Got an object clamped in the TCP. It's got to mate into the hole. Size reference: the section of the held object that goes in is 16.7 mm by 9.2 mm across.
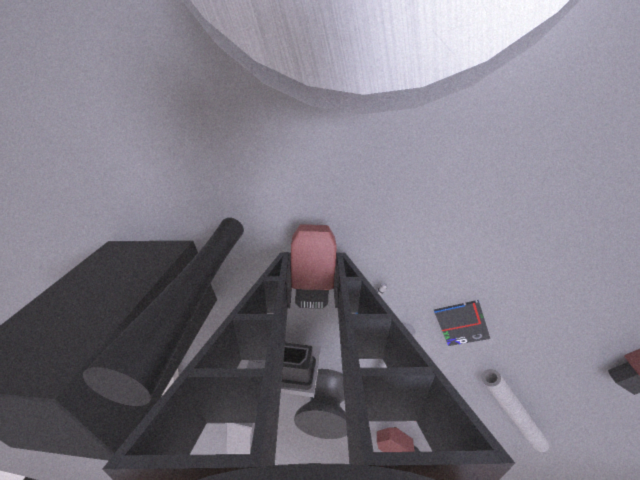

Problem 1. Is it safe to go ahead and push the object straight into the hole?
No. Swing the object's rear end 3 degrees to the left and 12 degrees toward the viewer, pivoting on its tip. Twist it 9 degrees clockwise, as seen from its rear end. Move the object 12.8 mm to the left and 2.1 mm away from the viewer. Then push it straight in.
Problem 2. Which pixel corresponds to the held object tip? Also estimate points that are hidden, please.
(311, 303)
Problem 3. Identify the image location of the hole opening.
(291, 355)
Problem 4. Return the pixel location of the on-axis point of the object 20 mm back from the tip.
(312, 268)
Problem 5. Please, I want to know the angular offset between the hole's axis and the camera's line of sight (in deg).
35 degrees
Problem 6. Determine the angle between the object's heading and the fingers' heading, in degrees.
102 degrees
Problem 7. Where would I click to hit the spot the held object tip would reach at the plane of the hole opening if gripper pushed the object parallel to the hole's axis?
(312, 356)
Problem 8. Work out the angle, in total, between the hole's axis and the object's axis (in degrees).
12 degrees
